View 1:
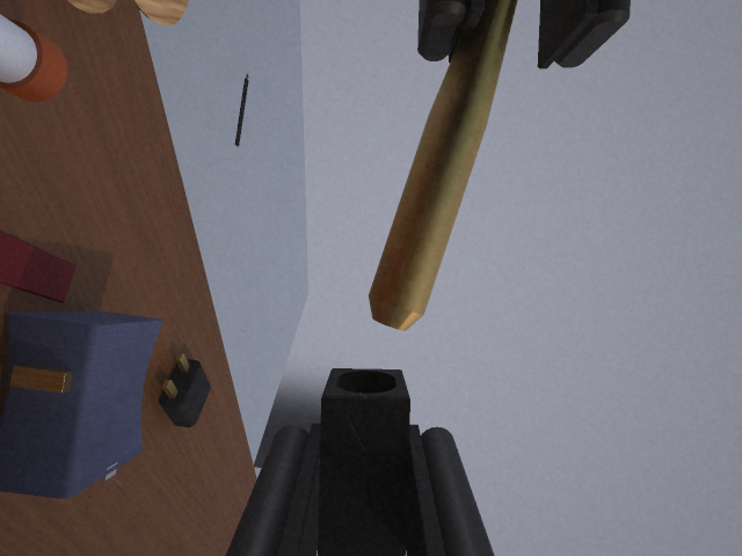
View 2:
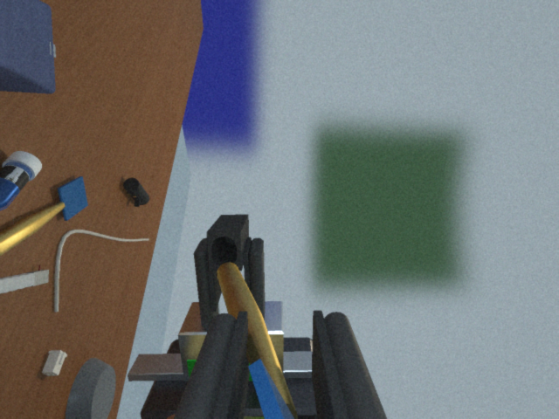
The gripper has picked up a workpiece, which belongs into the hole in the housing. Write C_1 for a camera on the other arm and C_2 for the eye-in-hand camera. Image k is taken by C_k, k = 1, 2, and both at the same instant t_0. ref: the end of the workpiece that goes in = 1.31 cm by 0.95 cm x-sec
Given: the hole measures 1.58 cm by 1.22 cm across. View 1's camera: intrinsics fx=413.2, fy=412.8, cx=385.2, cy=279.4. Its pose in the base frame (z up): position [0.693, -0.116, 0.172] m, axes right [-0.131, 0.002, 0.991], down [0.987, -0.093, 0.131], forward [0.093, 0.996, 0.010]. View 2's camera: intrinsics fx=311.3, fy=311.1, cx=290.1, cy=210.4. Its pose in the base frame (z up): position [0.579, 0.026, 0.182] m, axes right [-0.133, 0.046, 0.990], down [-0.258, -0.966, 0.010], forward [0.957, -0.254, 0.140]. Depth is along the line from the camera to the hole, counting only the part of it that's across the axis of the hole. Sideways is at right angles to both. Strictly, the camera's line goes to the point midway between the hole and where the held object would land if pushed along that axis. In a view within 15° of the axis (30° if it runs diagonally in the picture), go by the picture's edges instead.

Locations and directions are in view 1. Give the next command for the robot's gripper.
Swing the workpiece's back end 17° left and 3° toward the camera, pivoting on its leading end. Roll it 24° clockwise, as seen from its back end. Move the workpiece 0.0041 m left and 0.0054 m away from the camera. Then push it straight in.
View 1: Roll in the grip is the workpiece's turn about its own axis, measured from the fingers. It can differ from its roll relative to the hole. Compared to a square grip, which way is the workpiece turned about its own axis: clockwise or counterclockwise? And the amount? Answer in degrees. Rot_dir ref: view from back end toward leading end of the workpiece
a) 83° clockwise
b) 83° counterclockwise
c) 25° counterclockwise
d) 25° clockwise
c
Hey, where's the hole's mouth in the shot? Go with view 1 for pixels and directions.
[366, 380]
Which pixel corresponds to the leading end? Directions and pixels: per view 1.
[388, 324]
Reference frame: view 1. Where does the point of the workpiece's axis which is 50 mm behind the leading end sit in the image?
[470, 80]
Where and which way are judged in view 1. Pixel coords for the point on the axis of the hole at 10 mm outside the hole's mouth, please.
[367, 333]
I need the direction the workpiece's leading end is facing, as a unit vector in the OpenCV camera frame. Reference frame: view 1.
[-0.32, 0.95, -0.02]
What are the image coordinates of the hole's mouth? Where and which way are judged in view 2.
[224, 252]
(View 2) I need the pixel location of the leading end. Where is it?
[228, 273]
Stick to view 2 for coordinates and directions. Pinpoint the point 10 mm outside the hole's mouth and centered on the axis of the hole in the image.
[220, 259]
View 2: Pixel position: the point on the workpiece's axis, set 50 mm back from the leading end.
[251, 330]
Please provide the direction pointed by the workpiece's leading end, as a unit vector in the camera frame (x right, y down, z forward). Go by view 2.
[-0.32, -0.15, 0.93]
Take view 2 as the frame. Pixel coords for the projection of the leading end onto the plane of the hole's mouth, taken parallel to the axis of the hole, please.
[232, 262]
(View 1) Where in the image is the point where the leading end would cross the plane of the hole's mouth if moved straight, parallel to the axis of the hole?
[386, 389]
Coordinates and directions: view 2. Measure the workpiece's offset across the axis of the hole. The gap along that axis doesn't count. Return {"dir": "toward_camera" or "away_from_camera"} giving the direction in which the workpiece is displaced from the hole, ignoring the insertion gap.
{"dir": "away_from_camera"}
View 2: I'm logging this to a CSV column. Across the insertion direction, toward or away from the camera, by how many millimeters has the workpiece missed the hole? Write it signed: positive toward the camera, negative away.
-3.3
